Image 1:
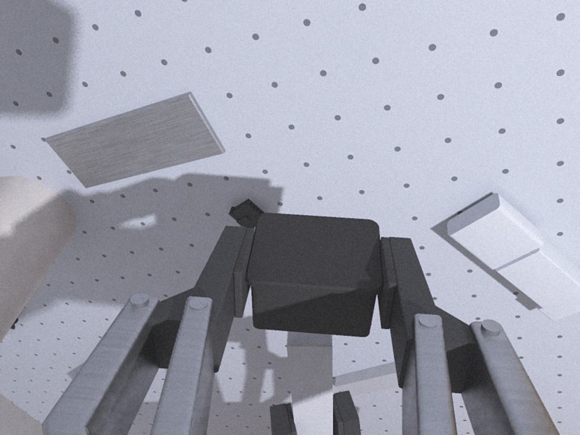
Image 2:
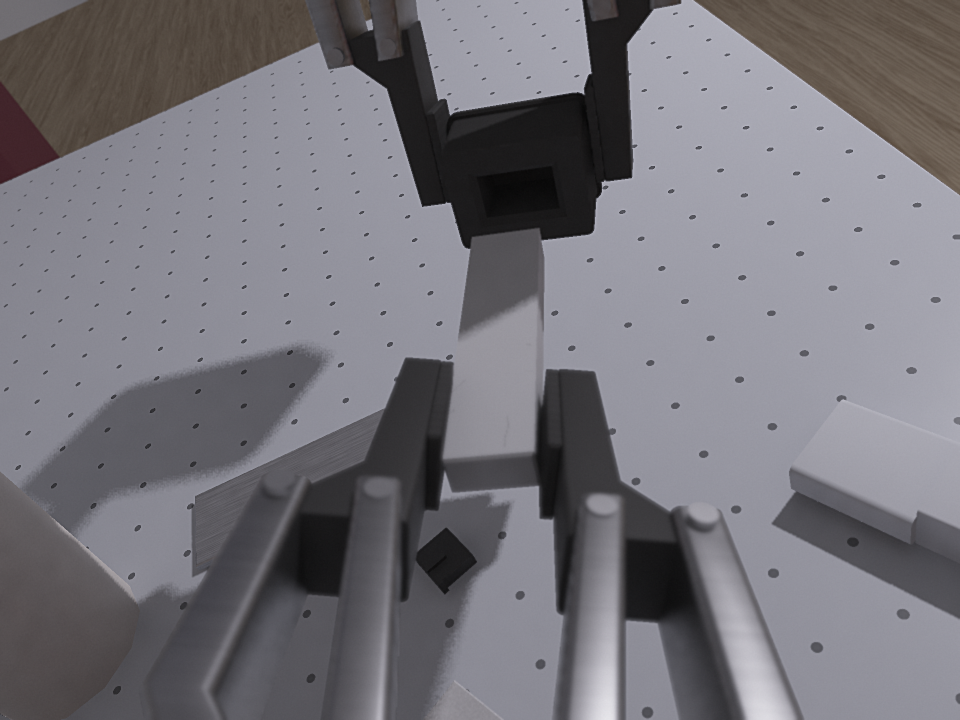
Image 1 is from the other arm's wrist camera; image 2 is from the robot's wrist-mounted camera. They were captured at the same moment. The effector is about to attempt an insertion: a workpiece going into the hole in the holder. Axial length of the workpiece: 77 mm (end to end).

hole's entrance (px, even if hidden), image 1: (312, 298)
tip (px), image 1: (309, 335)
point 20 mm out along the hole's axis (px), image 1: (310, 334)
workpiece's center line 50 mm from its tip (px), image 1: (313, 406)
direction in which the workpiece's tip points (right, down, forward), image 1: [-0.06, -0.78, -0.63]
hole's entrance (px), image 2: (517, 195)
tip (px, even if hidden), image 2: (508, 247)
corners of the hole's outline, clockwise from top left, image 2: (475, 179), (551, 169), (559, 211), (486, 221)
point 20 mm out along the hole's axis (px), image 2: (509, 235)
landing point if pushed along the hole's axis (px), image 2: (517, 201)
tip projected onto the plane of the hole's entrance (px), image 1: (312, 294)
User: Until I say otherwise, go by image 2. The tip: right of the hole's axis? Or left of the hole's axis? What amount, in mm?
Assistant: right, 0.4 mm
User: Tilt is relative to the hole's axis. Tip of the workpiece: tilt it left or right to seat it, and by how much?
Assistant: Right by 4°
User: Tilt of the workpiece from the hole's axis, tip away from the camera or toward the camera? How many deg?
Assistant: away, 1°
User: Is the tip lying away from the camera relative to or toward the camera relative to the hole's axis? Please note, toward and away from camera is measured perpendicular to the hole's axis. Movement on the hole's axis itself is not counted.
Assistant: away
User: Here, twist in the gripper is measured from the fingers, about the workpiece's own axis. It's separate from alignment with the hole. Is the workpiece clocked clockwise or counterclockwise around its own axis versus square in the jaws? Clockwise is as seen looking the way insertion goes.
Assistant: counterclockwise
